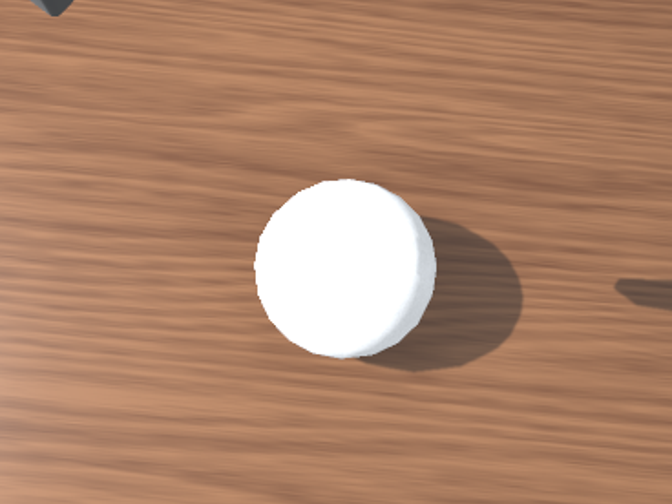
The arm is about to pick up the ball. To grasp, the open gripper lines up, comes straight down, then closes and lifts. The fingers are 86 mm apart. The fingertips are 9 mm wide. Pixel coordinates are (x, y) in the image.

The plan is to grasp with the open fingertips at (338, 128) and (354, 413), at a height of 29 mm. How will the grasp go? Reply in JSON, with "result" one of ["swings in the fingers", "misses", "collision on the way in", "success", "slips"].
{"result": "success"}
